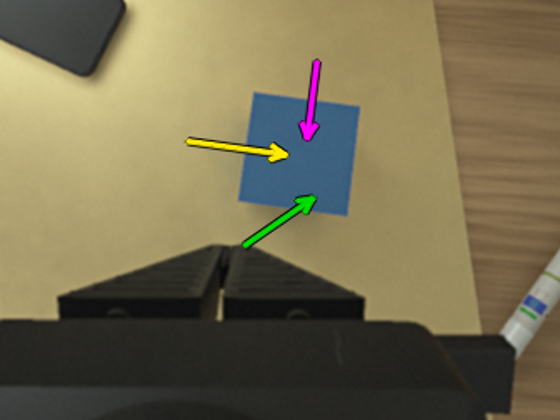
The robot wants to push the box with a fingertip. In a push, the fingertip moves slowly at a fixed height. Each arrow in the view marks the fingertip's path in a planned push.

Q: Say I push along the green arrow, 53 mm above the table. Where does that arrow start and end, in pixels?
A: From (245, 245) to (312, 198)

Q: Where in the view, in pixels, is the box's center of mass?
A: (294, 158)

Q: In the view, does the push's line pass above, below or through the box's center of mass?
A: Below it

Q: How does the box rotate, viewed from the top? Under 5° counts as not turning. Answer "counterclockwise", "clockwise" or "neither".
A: counterclockwise
